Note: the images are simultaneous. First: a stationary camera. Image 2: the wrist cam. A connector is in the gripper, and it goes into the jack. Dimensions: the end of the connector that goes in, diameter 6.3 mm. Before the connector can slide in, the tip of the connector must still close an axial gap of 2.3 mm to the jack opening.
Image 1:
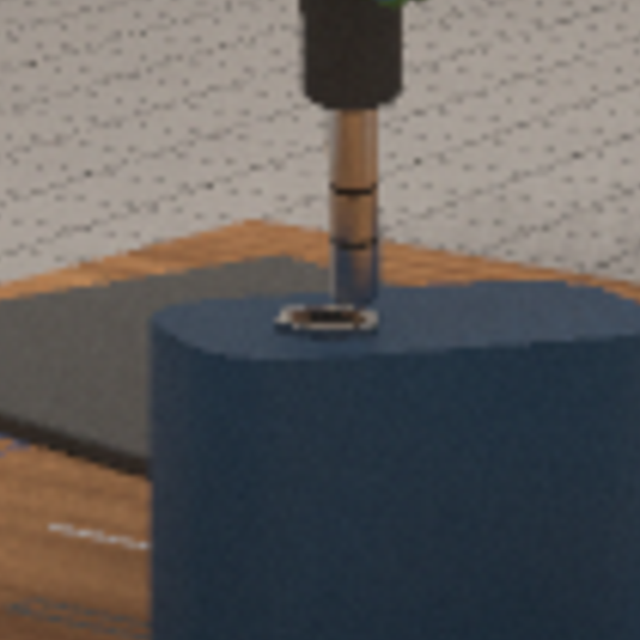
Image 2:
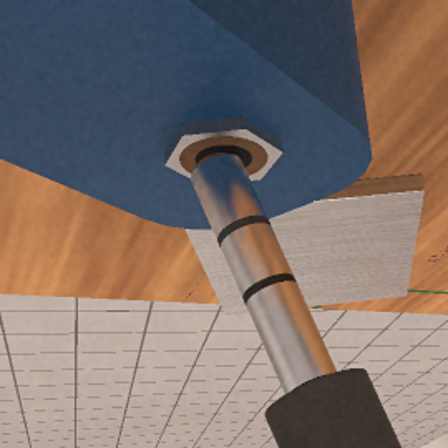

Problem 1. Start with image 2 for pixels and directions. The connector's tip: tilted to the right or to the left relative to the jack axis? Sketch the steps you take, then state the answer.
Tip at [213, 164]
30 mm back along its center line: [316, 394]
If it were straight, that would be at [238, 415]
The difference has a component of 79.0 px to the right
At about 9.08 px/mm, that's 79.0 / 9.08 = 8.7 mm
Its rear end leans asin(8.7 / 30) = 17° that way, so its tip points to the left
=> left
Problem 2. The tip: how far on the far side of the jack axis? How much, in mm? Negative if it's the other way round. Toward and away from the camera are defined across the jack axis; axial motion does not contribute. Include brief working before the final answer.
Image 2: tip at [213, 164], jack at [224, 159]
Image 1: tip at [355, 299], jack at [328, 317]
Let g be the gap along the axis, d the offset away from image 2's camera, and s the offset to the right in image 2
s ≈ -1.3 mm
In image 2 it looks 0.5 mm out along the axis: 0.88 g + 0.47 d = 0.5
In image 1 it looks 3.5 mm across the axis (right is positive): -0.96 d - 0.27 s = 3.5
Solving: g = 2.3 mm, d = -3.3 mm
=> -3.3
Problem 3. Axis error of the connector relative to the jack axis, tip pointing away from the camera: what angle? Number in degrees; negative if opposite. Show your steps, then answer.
If it were straight, the connector would be seen about 62° from end-on
It's seen about 60° from end-on
Its rear end leans 62 - 60 = 2° nearer to the camera, so its tip points further from the camera
=> 2
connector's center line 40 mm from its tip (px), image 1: [350, 16]
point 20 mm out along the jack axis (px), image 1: [330, 162]
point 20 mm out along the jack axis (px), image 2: [240, 317]
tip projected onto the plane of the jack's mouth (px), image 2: [211, 145]
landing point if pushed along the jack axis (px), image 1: [355, 317]
